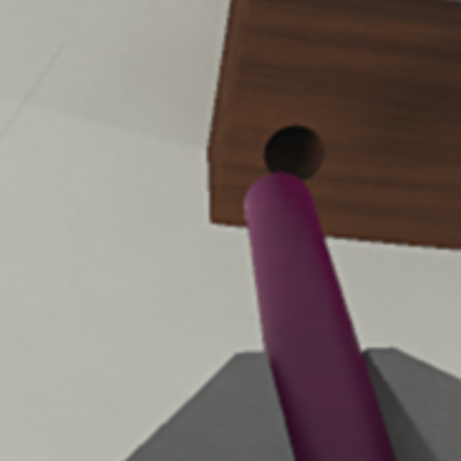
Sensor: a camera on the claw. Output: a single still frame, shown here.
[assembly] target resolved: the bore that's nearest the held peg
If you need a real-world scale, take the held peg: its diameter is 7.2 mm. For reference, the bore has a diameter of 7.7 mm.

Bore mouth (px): (294, 154)
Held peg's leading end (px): (278, 204)
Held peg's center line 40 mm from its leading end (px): (330, 434)
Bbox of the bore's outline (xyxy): [263, 125, 324, 183]
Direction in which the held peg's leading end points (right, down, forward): [0.00, -0.19, 0.98]
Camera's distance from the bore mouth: 11.1 cm
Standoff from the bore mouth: 17 mm
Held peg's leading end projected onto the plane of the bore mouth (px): (266, 152)
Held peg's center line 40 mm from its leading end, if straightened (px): (331, 433)
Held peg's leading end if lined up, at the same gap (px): (311, 206)
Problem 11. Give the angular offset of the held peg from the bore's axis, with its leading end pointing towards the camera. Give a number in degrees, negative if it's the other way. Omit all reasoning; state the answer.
0
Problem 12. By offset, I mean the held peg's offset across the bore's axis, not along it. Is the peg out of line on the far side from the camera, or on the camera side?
On the camera side, 1 mm.
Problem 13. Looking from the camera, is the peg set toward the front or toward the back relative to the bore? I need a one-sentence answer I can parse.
It is set toward the front.
